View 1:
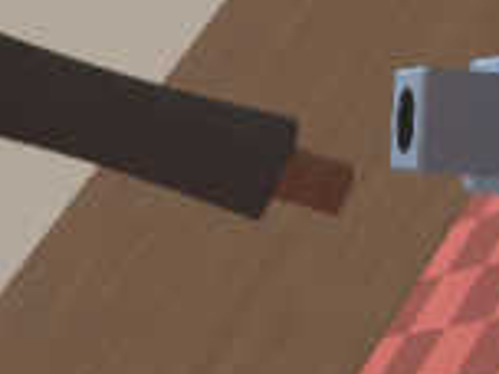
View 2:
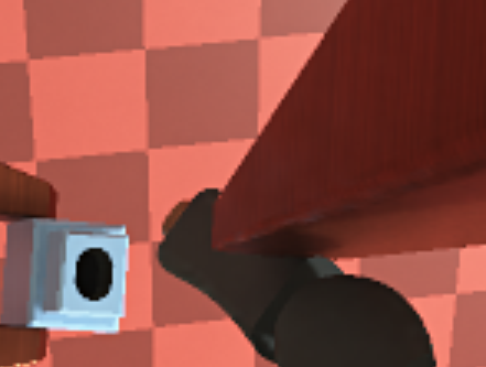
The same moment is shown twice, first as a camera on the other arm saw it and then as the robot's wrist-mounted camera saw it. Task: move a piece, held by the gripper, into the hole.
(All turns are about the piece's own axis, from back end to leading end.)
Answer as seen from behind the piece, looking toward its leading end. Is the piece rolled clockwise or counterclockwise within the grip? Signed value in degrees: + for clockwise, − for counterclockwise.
30
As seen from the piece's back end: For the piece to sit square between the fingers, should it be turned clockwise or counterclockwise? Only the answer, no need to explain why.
Counterclockwise
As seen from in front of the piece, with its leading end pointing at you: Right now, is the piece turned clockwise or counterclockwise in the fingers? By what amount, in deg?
Counterclockwise, 30°
